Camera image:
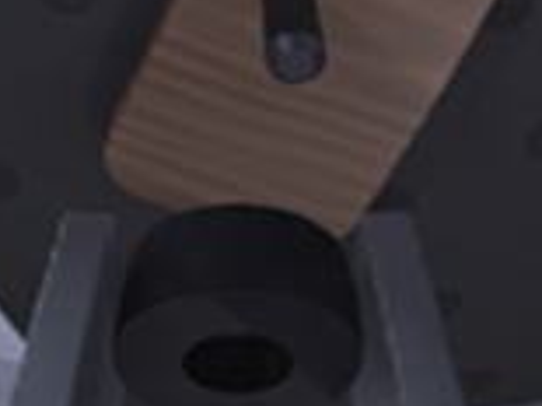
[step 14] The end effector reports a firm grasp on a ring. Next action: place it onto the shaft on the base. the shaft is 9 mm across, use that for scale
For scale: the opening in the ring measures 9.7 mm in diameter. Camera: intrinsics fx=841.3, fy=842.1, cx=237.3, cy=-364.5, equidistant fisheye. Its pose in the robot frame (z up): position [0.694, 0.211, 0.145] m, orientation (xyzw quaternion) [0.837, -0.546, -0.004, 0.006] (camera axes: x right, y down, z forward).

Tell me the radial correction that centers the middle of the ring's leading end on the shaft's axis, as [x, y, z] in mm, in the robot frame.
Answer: [4.3, -7.2, 0.0]
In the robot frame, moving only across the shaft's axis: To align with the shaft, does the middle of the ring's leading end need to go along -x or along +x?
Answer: +x
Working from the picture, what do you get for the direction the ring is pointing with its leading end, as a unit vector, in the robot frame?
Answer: [0.03, 0.01, -1.00]
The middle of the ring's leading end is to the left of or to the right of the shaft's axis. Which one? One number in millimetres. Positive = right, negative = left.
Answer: -8.3
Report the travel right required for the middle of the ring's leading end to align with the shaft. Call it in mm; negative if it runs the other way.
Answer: 8.3
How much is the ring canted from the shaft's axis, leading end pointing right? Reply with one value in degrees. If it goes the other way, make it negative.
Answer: 0
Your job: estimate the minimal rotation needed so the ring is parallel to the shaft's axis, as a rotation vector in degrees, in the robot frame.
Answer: [-1, 2, 0]
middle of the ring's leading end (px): (238,277)
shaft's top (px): (296,65)
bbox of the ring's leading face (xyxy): [126, 201, 349, 342]
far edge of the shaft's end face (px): (297,80)
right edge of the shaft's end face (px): (315,63)
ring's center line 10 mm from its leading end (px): (237,350)
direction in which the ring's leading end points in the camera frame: [0.00, -0.05, 1.00]
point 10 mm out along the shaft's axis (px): (301,101)
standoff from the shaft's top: 43.0 mm
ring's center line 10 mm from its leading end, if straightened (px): (237,348)
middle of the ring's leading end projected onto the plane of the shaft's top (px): (238,71)
